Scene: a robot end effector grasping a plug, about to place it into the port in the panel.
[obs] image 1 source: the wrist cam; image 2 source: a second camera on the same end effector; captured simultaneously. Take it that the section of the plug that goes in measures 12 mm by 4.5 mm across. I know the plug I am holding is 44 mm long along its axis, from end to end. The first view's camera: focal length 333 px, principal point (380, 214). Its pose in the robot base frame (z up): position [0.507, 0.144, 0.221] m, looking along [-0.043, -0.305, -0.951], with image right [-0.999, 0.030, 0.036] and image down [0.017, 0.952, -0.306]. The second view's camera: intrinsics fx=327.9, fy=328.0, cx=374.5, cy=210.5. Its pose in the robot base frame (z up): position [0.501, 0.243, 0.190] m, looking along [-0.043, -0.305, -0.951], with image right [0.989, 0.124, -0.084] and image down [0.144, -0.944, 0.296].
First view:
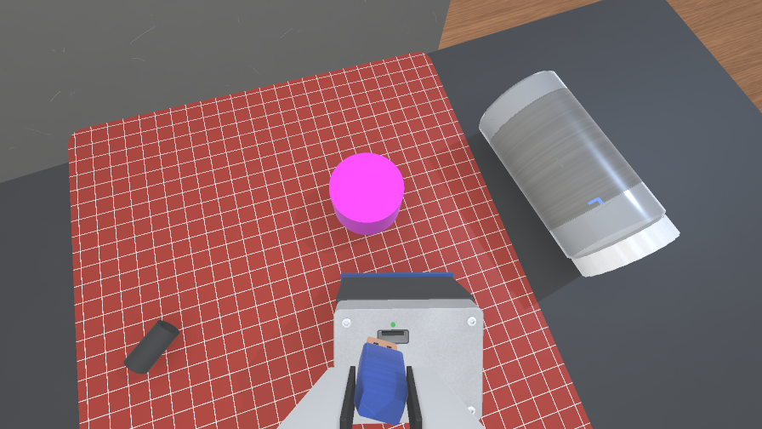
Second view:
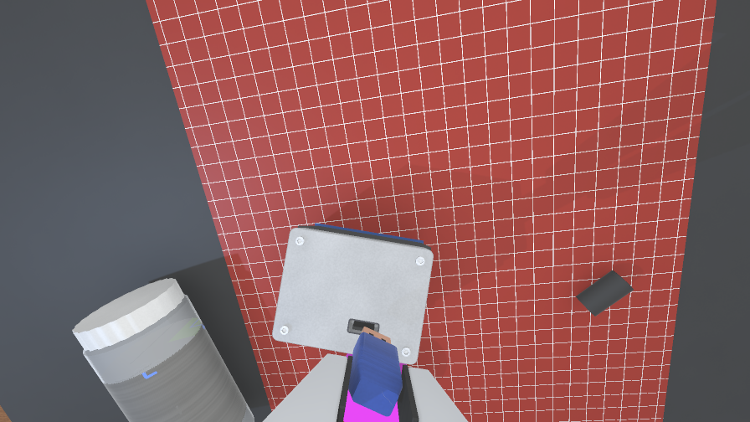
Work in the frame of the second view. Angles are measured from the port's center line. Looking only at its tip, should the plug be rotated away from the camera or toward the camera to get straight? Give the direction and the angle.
Away from the camera, 2°

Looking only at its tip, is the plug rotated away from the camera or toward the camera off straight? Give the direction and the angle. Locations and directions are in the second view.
Toward the camera, 2°

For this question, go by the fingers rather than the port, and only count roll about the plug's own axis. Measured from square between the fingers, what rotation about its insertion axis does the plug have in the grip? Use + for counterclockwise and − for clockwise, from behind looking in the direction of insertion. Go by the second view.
-15°

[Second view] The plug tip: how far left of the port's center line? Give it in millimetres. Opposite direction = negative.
-5.5

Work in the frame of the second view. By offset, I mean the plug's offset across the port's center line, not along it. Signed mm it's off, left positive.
-5.5 mm

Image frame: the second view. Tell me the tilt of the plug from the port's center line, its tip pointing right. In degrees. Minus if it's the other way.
-2

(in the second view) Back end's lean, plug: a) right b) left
a

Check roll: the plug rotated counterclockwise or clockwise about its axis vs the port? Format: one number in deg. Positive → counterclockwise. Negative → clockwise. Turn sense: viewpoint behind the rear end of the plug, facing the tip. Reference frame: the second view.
-15

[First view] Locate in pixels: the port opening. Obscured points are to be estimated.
(393, 336)

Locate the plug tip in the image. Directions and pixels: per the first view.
(381, 345)

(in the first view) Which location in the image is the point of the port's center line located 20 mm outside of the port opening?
(397, 358)

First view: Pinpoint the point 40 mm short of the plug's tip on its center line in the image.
(381, 400)

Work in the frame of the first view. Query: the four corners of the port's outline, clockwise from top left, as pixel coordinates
(378, 331), (407, 330), (407, 342), (378, 342)

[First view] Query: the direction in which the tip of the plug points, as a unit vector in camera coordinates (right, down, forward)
[0.00, 0.00, 1.00]

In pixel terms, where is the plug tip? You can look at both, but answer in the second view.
(375, 337)

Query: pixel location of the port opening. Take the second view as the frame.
(363, 328)

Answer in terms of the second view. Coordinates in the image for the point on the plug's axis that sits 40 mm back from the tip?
(375, 390)

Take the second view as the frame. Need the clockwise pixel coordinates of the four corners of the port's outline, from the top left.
(350, 319), (378, 324), (376, 336), (348, 331)

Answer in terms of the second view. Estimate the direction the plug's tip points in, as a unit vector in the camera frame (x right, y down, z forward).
[0.00, 0.00, 1.00]

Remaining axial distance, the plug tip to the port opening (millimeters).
8.4 mm

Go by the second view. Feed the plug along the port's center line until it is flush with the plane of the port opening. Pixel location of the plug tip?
(375, 330)

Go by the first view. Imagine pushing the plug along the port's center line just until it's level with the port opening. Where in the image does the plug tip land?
(380, 336)

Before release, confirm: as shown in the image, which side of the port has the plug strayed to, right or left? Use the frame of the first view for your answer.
Left

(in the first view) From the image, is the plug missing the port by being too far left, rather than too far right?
Yes

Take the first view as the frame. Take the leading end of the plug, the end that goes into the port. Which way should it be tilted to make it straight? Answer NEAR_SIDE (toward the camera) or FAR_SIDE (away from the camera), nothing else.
NEAR_SIDE
